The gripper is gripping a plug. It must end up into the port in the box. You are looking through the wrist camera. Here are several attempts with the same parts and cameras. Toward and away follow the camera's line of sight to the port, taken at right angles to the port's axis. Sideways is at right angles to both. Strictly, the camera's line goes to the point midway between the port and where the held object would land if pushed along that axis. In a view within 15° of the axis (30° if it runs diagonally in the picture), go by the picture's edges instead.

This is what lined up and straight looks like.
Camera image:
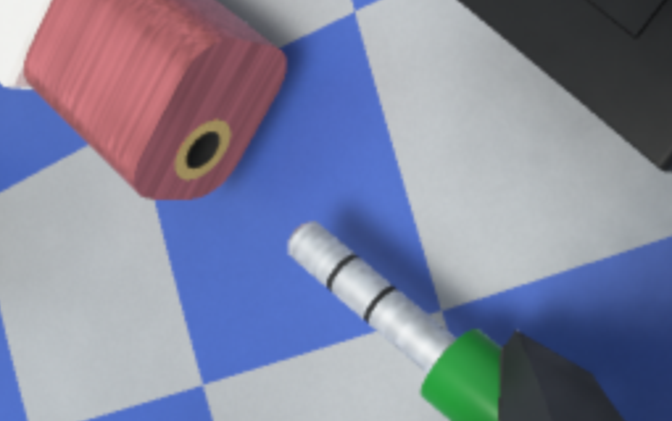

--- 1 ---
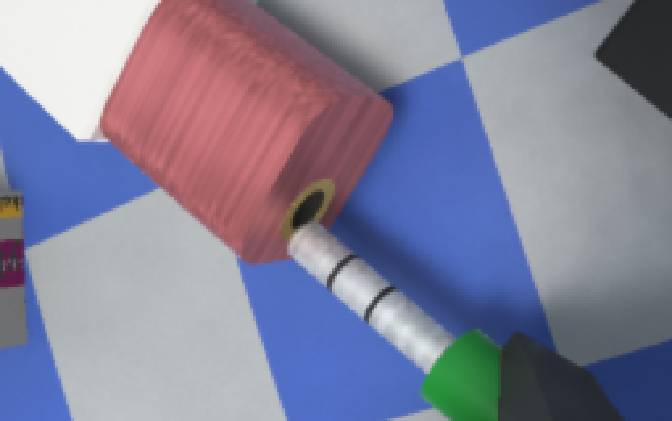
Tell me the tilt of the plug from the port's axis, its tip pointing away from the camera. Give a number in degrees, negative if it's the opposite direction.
+3
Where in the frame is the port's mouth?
[307, 209]
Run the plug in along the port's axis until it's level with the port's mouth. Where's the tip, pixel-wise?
[294, 231]

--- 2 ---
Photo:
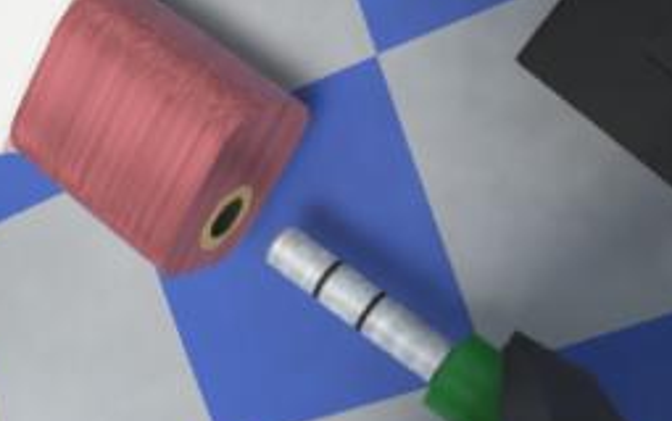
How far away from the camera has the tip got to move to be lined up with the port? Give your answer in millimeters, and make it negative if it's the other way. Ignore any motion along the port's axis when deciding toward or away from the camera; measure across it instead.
+1
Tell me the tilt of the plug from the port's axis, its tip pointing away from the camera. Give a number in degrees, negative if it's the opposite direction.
0
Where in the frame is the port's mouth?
[226, 217]
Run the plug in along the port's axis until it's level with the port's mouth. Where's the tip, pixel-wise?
[232, 206]

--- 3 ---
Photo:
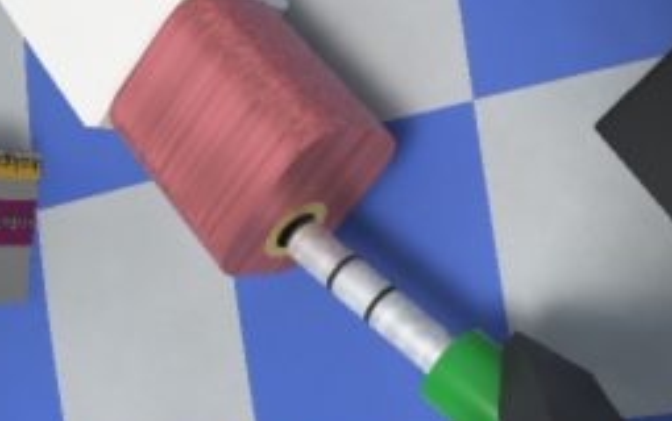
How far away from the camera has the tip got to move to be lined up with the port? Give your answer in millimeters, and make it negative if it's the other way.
0
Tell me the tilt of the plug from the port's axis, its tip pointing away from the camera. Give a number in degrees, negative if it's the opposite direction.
+2
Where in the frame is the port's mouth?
[295, 230]
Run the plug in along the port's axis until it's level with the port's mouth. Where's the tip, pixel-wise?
[295, 230]
